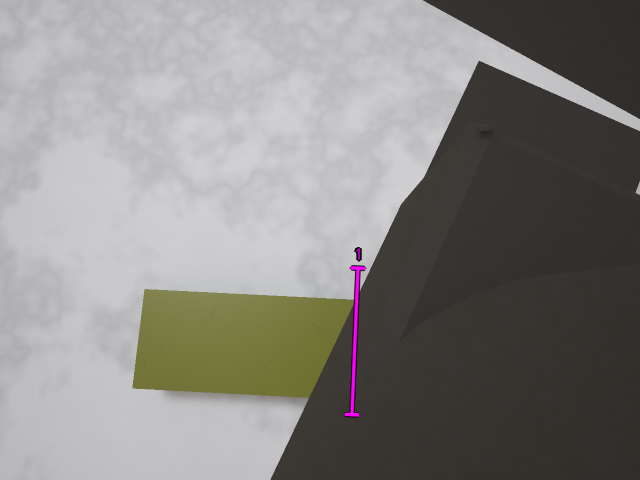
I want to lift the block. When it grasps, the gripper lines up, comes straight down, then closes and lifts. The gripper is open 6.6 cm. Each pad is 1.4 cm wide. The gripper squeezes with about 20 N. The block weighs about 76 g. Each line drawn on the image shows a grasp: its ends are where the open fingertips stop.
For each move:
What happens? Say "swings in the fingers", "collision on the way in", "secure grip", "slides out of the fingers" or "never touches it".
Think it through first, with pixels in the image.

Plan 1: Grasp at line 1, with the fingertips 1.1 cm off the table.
Open fingertips: (351, 414) and (357, 268)
Way in: clear.
The fingers overlap it by 1.1 cm from their tips.
Width at the pads: 4.2 cm
Once gripped, the pads press on it head-on.
Weight: about 76 g
Center of mass: (251, 340), 4.6 cm horizontally from the middle of where it's gripped
The pads can hold that.
Answer: secure grip
